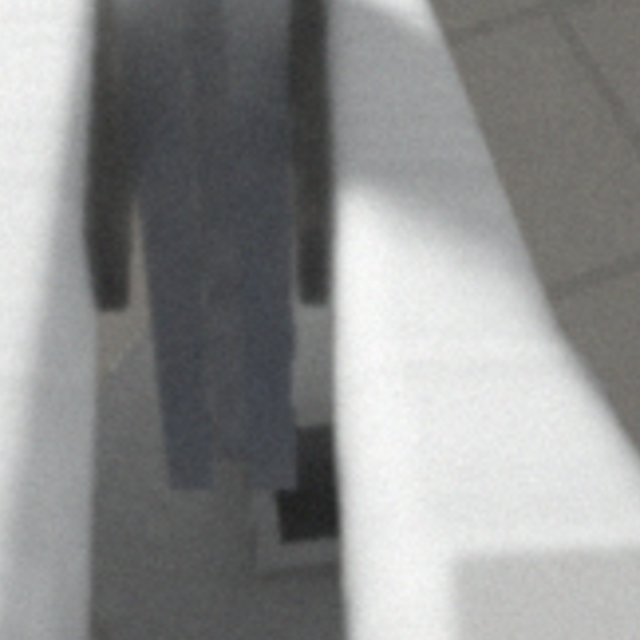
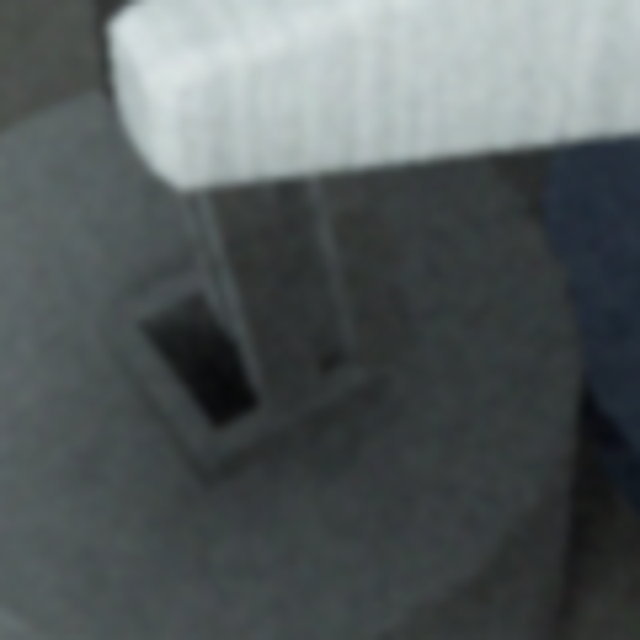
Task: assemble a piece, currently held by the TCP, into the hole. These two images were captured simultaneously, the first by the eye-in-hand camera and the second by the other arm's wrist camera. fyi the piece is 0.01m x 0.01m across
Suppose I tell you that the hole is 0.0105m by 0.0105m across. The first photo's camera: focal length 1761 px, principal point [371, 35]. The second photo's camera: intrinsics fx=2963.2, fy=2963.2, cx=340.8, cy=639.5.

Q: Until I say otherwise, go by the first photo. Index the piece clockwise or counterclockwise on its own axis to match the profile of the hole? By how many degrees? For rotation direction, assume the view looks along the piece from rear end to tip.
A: 7.5° counterclockwise
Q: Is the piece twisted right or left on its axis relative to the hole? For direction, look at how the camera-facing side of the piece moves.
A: left
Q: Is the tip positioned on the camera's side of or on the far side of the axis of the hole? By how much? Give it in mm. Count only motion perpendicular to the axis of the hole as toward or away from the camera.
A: 2.0 mm to the camera's side
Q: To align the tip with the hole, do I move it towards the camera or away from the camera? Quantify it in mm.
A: 2.0 mm away
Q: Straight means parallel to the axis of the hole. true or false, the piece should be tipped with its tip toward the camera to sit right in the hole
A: false
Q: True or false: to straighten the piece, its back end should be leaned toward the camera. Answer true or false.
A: true
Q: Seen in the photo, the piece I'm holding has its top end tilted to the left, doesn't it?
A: Yes
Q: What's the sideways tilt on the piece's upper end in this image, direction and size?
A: Left, 2.7°
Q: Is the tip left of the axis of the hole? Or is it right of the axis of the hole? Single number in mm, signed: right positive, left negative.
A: -8.5
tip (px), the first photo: [235, 435]
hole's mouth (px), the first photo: [334, 479]
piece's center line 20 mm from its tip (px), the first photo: [225, 278]
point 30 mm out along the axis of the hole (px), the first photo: [352, 300]
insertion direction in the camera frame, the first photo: [-0.06, 0.63, 0.77]
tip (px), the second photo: [311, 325]
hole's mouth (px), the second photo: [242, 341]
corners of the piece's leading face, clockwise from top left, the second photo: [208, 298], [350, 233], [417, 353], [272, 420]
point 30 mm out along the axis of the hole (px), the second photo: [218, 41]
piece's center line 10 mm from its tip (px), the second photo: [290, 239]
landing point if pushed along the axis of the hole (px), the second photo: [316, 428]
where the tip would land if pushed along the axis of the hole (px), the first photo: [234, 496]
